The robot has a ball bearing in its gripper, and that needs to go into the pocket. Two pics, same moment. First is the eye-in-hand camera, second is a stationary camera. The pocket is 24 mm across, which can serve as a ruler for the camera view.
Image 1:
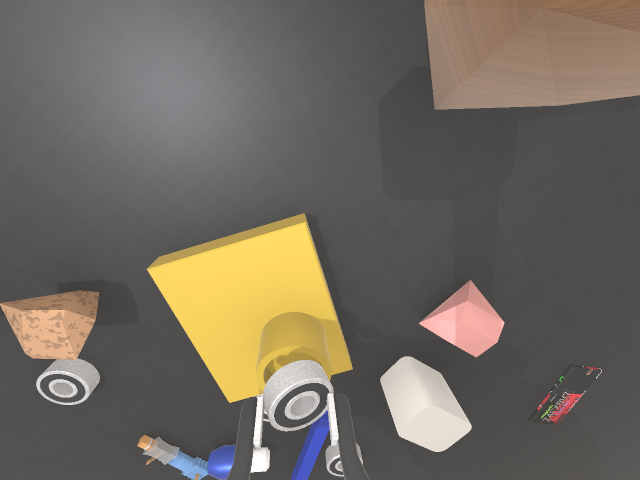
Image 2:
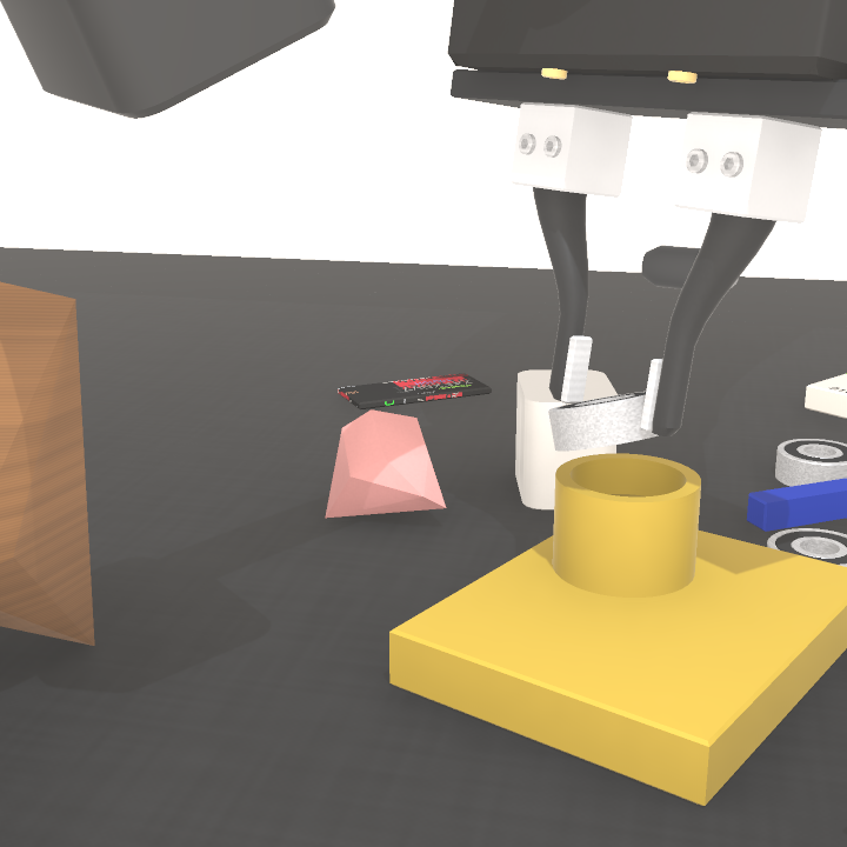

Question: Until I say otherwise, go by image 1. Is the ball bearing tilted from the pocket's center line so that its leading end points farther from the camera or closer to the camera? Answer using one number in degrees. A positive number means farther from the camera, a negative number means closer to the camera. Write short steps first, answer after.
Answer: Leading end at (294, 385)
10 mm back along its center line: (304, 410)
If it were straight, that would be at (295, 412)
The difference has a component of 0.0 px farther from the camera
At about 2.07 px/mm, that's 0.0 / 2.07 = 0.0 mm
Its tail end leans asin(0.0 / 10) = 0° that way
So: 0

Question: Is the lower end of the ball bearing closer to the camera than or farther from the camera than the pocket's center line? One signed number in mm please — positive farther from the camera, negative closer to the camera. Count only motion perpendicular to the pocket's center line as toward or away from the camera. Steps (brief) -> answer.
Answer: Image 1: leading end at (294, 385), pocket at (293, 375)
Image 2: leading end at (611, 440), pocket at (627, 476)
Let g be the gap along the axis, d the offset away from image 1's camera, and s the offset to the right in image 1
s ≈ 0.3 mm
In image 1 it looks 3.4 mm out along the axis: 0.75 g + 0.66 d = 3.4
In image 2 it looks -3.7 mm across the axis (right is positive): 0.7 d - 0.72 s = -3.7
Solving: g = 8.9 mm, d = -5.0 mm
So: -5.0

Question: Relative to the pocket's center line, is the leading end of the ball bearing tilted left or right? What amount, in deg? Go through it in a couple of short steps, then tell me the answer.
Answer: Leading end at (294, 385)
10 mm back along its center line: (304, 410)
If it were straight, that would be at (295, 412)
The difference has a component of 9.4 px right
At about 3.05 px/mm, that's 9.4 / 3.05 = 3.1 mm
Its tail end leans asin(3.1 / 10) = 18° that way, so its leading end points left
So: left, 18°

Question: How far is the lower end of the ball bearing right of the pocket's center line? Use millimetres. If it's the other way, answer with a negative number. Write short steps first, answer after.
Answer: Leading end at (294, 385), pocket at (293, 375)
Gap along the axis ≈ 8.8 mm
Pushed straight in, it lands at (294, 366)
Its miss has a component of 0.8 px right
Scale that way ≈ 2.56 px/mm
Offset = 0.8 / 2.56 = 0.3 mm
So: 0.3
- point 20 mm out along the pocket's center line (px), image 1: (294, 425)
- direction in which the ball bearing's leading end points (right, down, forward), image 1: [-0.38, -0.38, 0.85]
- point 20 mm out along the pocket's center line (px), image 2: (632, 384)
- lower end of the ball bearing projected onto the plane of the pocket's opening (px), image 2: (609, 480)

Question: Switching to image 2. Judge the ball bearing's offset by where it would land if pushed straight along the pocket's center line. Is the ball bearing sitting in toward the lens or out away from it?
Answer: in

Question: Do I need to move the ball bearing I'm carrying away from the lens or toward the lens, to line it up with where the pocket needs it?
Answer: I need to move it away from the lens.

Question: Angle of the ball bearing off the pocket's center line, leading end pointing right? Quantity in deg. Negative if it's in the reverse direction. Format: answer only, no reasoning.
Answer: 13

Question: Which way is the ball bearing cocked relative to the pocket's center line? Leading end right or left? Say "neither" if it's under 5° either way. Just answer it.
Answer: right
